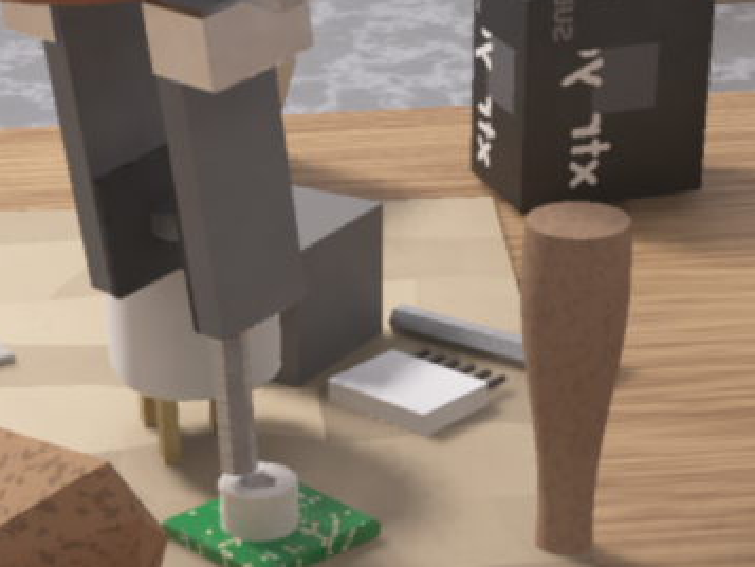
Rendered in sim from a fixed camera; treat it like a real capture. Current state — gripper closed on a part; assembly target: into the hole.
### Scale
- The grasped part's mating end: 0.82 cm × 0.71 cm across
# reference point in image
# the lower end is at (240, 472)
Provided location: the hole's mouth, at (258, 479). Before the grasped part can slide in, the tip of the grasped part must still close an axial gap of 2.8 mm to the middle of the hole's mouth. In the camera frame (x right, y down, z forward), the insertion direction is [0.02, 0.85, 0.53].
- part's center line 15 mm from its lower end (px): (234, 404)
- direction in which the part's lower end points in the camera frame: [0.07, 0.94, 0.33]
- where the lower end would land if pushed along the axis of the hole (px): (240, 483)
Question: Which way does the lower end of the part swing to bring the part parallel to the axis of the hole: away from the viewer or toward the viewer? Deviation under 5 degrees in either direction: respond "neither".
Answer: away
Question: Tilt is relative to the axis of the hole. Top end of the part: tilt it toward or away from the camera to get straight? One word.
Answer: toward
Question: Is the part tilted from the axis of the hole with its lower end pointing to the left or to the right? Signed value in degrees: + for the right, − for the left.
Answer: 2
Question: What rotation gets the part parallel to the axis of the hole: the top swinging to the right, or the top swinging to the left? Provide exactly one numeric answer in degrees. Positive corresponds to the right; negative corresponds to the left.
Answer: 2
